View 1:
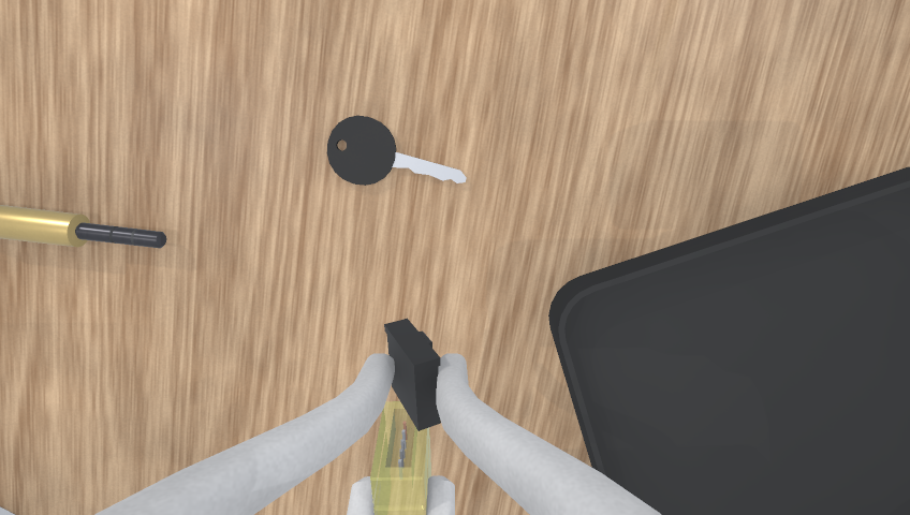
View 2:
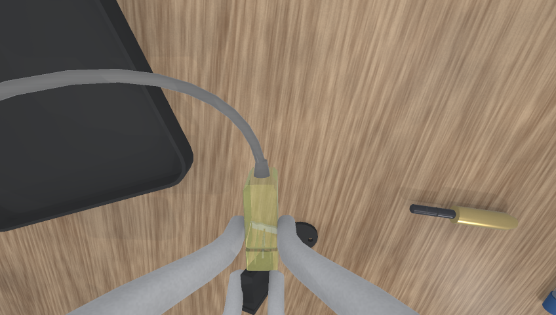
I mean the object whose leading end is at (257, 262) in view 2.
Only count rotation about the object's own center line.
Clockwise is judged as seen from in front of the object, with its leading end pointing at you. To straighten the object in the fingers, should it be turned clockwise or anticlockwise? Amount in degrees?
Anticlockwise, 26°
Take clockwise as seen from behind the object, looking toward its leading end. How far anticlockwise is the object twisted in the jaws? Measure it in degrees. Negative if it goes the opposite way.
26
